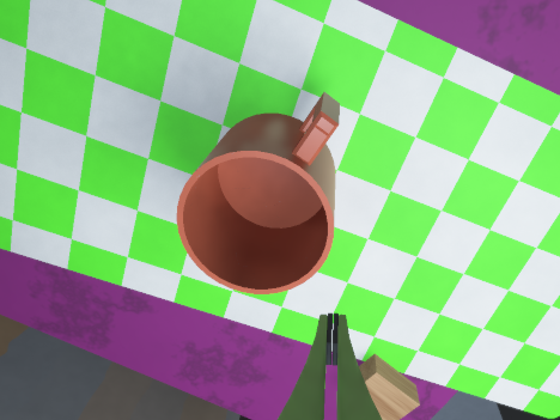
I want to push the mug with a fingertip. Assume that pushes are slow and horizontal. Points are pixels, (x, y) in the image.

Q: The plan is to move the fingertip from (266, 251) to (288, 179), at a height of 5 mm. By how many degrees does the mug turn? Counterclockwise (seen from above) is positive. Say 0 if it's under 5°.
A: 15

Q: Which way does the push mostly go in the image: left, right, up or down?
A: up
